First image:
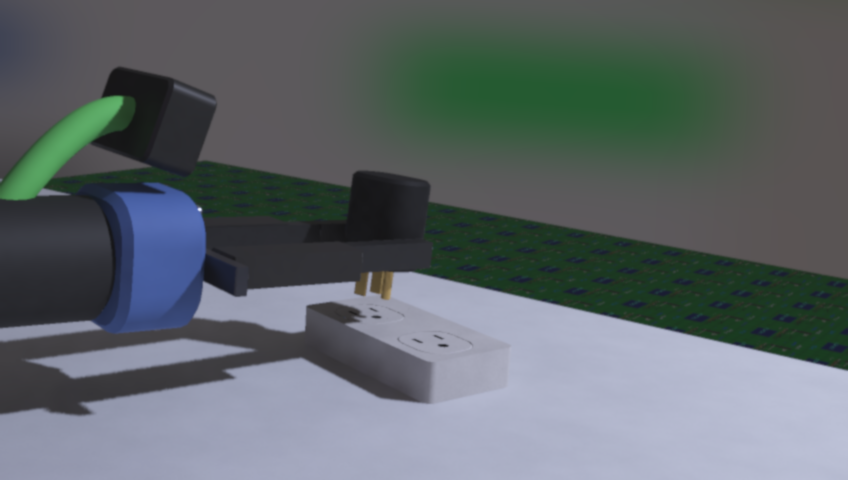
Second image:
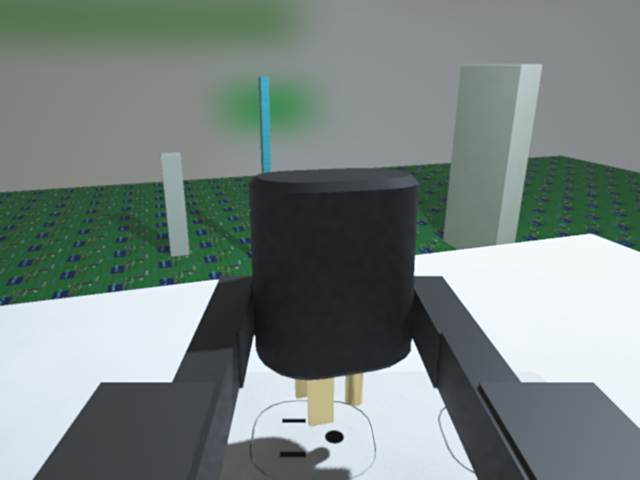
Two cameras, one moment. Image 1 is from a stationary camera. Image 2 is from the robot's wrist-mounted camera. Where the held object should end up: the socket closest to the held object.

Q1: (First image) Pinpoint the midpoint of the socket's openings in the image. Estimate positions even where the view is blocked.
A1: (369, 314)
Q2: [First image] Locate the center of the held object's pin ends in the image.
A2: (375, 296)
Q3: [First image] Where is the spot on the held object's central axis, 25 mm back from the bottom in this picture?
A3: (382, 246)
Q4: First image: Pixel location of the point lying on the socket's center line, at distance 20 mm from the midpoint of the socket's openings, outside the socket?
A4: (371, 275)
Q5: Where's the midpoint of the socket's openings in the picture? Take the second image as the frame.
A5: (312, 436)
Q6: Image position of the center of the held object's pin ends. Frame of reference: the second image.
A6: (332, 406)
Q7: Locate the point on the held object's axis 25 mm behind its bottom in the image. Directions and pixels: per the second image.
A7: (332, 316)
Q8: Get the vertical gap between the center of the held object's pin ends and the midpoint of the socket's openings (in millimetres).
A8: 10
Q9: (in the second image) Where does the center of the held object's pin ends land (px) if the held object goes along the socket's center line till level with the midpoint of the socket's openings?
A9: (331, 438)
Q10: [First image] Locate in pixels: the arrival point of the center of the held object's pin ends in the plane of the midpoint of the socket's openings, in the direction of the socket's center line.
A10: (374, 316)
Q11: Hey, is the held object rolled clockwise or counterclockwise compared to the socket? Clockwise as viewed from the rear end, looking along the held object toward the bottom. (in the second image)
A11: Counterclockwise
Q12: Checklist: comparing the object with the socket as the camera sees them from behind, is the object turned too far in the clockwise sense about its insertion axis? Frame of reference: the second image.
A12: No
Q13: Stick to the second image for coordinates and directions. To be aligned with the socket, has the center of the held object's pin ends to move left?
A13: Yes
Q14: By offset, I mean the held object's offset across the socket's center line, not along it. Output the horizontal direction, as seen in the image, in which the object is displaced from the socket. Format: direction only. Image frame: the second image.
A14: right
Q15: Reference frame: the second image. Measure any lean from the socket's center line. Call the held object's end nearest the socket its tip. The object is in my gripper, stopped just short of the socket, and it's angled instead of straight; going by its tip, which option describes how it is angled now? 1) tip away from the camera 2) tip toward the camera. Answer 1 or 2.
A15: 2
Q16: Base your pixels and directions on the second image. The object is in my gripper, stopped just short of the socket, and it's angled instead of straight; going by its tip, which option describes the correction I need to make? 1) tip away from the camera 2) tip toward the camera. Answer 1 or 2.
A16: 1
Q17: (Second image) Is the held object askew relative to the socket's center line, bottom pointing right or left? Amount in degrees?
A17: 1 degree right
